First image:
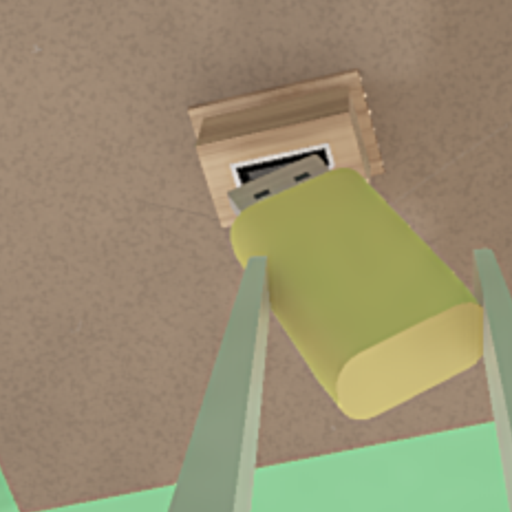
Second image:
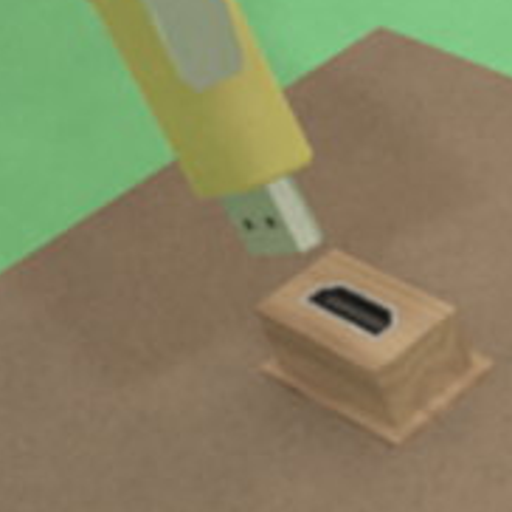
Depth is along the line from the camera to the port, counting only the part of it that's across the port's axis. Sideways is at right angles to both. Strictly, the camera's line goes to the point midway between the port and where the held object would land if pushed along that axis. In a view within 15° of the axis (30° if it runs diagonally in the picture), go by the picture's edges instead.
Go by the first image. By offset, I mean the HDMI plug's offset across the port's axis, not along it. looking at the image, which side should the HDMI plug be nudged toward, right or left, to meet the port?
right
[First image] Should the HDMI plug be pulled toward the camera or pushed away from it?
pushed
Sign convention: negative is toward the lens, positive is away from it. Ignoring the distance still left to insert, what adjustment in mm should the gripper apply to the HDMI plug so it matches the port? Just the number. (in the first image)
5
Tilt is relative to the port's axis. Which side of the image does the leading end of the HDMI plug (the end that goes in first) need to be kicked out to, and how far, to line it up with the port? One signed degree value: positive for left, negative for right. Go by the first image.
-24.7°
